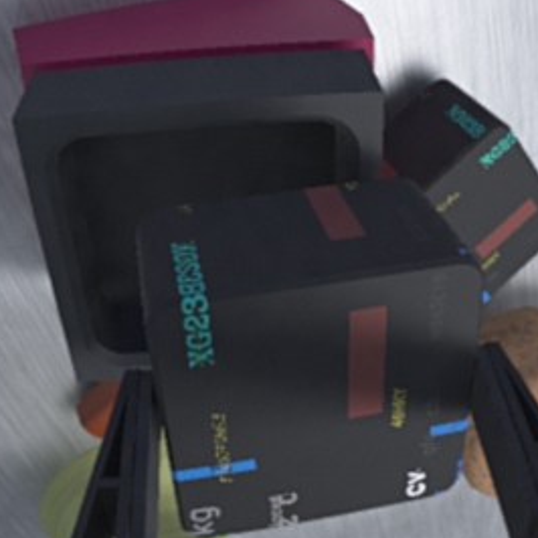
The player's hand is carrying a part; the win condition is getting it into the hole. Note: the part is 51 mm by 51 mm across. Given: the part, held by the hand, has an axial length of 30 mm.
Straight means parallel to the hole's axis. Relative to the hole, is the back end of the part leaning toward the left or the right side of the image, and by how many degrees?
Toward the right side, 7 degrees

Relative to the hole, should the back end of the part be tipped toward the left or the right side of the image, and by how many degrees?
Toward the left side, 7 degrees

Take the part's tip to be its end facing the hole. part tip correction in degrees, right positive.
7

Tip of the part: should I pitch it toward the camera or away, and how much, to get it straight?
Toward, 7°

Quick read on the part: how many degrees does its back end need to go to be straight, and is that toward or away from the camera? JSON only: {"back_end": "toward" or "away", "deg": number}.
{"back_end": "away", "deg": 7}

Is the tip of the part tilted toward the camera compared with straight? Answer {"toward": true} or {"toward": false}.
{"toward": false}

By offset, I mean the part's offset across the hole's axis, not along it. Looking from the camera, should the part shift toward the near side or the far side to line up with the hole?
Near side

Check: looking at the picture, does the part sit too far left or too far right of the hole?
Too far right
